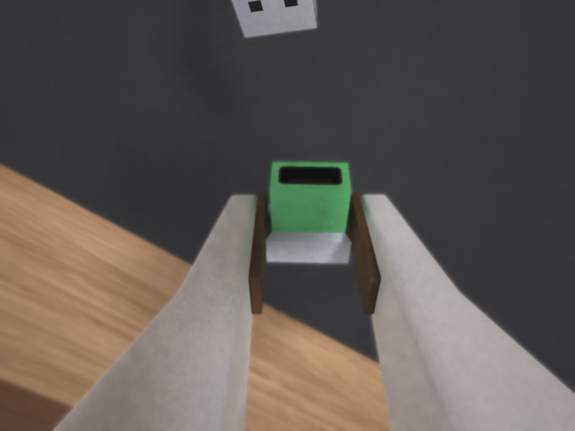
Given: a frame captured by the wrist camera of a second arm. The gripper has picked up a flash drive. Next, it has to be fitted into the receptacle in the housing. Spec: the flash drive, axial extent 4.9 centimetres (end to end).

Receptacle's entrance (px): (310, 175)
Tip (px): (280, 23)
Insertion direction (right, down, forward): [0.01, 0.72, 0.70]
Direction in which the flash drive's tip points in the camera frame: [0.17, 0.35, 0.92]
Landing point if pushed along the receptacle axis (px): (283, 172)
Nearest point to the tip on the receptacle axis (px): (316, 25)

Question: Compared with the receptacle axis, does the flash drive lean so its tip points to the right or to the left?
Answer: Right

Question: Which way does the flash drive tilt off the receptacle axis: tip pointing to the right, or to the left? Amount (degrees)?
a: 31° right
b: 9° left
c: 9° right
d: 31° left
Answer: c

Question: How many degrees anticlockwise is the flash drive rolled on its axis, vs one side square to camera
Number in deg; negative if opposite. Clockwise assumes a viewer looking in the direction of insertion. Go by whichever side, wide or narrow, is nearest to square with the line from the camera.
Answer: -11

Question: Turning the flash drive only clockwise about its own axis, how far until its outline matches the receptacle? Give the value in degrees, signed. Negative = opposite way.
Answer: -1

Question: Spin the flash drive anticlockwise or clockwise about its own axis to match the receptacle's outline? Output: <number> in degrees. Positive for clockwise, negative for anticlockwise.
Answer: -1

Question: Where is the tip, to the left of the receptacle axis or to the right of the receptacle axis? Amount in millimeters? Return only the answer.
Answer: 5.9 mm left

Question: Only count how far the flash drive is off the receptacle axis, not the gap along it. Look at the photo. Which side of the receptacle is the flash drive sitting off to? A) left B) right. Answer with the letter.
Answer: A

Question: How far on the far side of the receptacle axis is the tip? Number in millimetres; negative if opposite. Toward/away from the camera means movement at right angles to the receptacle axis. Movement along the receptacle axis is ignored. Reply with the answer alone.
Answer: 1.0

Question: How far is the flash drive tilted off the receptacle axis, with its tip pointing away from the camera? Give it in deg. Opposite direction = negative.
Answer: 25
